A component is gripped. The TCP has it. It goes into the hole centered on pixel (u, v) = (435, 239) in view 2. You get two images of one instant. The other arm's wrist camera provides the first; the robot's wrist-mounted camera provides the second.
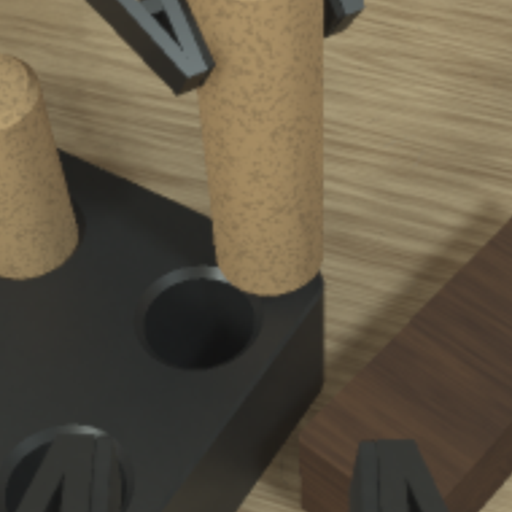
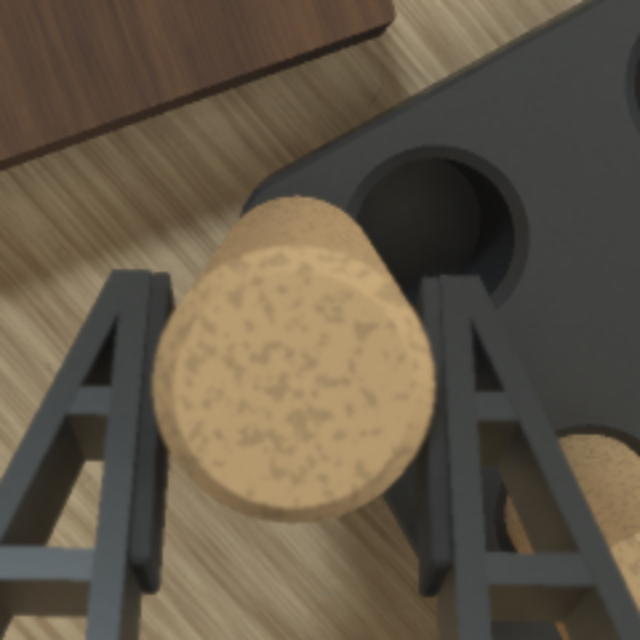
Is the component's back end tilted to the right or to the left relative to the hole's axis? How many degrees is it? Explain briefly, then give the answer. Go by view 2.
Tip at (296, 276)
50 mm back along its center line: (295, 326)
If it were straight, that would be at (295, 326)
The difference has a component of 0.0 px to the right
At about 8.81 px/mm, that's 0.0 / 8.81 = 0.0 mm
Its back end leans asin(0.0 / 50) = 0° that way
=> 0°
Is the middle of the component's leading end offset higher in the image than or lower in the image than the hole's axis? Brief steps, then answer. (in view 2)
Tip at (296, 276), hole at (435, 239)
Gap along the axis ≈ 1.5 mm
Pushed straight in, it lands at (296, 274)
Its miss has a component of 34.7 px toward the bottom of the picture
Scale that way ≈ 6.45 px/mm
Offset = 34.7 / 6.45 = 5.4 mm
=> lower
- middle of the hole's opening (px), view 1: (198, 316)
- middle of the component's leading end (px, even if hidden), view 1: (270, 258)
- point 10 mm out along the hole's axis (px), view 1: (194, 289)
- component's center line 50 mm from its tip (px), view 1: (260, 95)
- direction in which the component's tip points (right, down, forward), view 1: [0.04, 0.55, 0.83]
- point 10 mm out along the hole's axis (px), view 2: (443, 245)
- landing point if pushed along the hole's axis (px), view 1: (270, 262)
